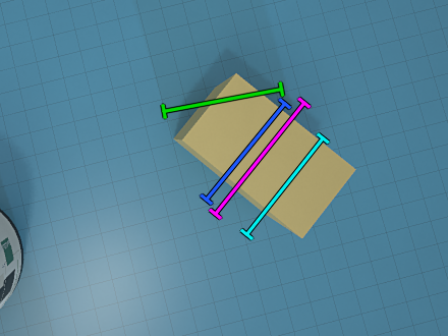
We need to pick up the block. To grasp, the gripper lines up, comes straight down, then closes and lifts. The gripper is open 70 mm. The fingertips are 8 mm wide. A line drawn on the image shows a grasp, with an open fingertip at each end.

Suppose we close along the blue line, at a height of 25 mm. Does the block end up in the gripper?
Yes
